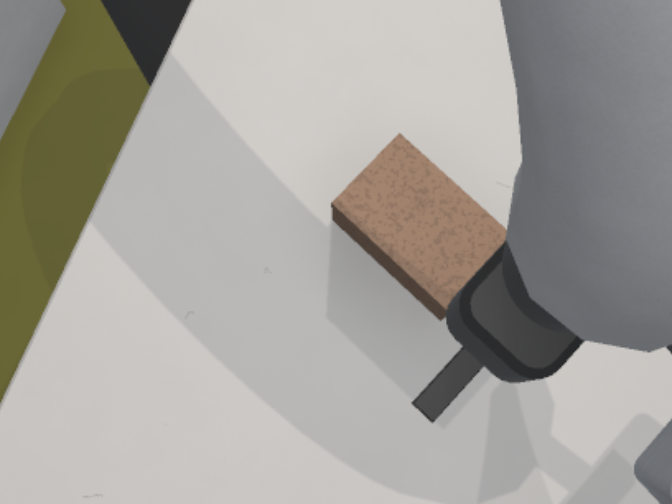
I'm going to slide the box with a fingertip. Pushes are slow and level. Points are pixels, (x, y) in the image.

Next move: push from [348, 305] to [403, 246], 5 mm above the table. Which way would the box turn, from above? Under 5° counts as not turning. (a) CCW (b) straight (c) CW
b
